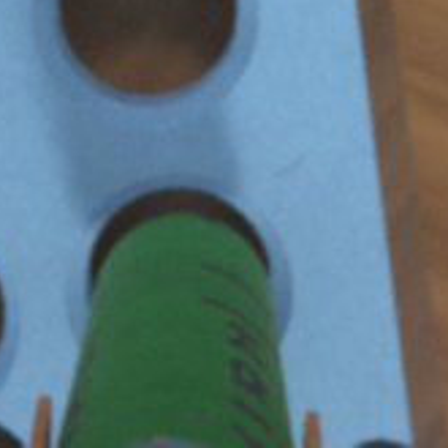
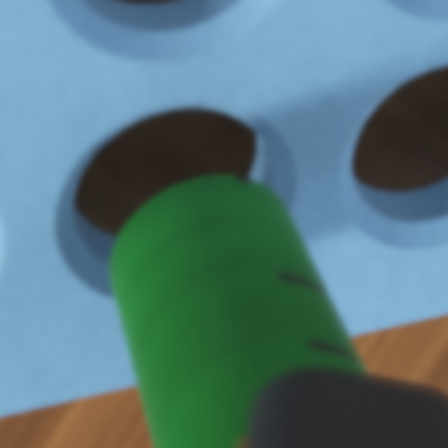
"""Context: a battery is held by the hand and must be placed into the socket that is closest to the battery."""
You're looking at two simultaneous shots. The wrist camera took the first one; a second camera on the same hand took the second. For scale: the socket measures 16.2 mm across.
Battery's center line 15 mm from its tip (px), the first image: [179, 388]
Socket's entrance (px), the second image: [179, 206]
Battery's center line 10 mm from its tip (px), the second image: [238, 345]
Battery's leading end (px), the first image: [183, 303]
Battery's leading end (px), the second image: [202, 249]
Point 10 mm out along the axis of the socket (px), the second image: [210, 293]

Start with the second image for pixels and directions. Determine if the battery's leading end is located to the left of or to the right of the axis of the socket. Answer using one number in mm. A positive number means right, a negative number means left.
1

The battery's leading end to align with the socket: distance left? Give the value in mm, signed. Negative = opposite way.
1
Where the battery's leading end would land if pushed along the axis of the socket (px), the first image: [184, 280]

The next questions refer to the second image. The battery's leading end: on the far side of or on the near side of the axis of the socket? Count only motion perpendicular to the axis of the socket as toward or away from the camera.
Far side
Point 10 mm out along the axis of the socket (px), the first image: [175, 340]
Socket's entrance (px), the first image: [178, 289]
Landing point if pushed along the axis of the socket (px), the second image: [188, 210]
